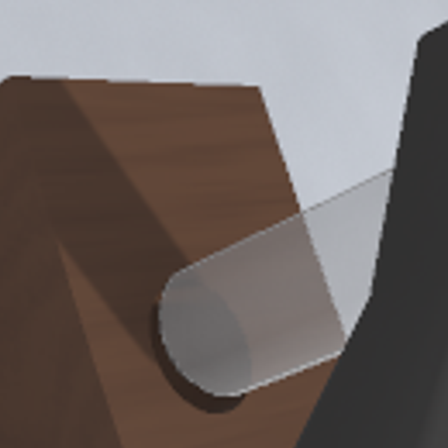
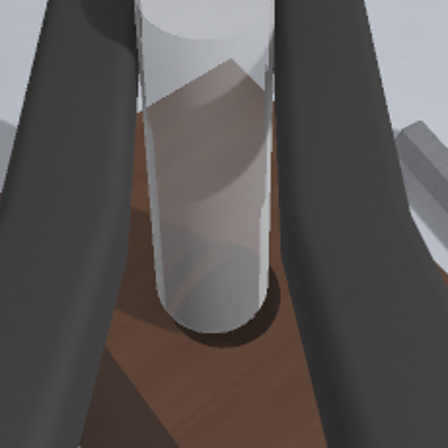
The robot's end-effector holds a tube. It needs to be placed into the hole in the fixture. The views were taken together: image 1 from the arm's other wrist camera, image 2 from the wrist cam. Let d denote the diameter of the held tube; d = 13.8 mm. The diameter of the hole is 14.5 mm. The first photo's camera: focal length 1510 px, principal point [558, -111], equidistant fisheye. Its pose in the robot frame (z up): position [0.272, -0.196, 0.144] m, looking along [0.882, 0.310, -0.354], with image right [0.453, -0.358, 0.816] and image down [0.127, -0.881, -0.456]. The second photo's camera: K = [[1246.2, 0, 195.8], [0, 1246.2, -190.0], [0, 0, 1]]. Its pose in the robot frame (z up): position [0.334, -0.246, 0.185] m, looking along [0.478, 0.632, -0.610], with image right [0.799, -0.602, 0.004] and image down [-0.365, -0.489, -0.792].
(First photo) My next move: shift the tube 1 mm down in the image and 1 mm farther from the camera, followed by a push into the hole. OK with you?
Not yet. Swing the tube's rear end 2.0 degrees farther from the camera, pivoting on its tip. Then make that move, and push it straight in.
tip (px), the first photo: [205, 334]
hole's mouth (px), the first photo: [201, 346]
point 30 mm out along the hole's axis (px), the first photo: [430, 246]
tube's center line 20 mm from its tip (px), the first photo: [350, 270]
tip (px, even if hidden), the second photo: [212, 284]
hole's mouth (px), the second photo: [222, 293]
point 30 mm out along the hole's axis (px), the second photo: [227, 142]
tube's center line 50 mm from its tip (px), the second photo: [204, 13]
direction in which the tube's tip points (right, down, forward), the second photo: [0.02, 0.78, 0.63]
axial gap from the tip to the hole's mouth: 2 mm
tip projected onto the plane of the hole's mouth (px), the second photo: [212, 293]
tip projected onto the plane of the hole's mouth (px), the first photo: [192, 339]
